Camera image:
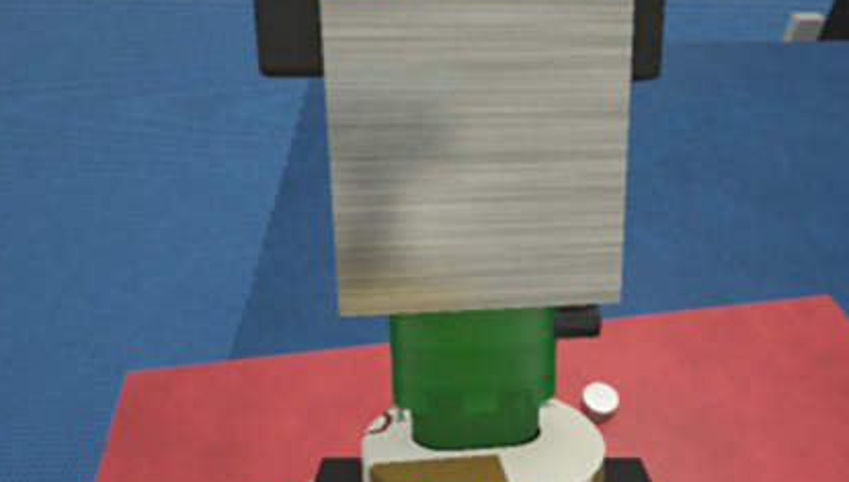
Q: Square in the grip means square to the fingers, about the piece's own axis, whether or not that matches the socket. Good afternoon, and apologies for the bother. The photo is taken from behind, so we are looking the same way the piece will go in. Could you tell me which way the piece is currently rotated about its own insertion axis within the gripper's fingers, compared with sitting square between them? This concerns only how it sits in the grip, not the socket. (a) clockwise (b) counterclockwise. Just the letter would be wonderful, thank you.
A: a

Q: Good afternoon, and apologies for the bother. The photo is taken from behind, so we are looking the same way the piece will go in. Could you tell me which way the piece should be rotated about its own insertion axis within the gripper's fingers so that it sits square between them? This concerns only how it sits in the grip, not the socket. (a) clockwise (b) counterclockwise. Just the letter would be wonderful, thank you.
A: b
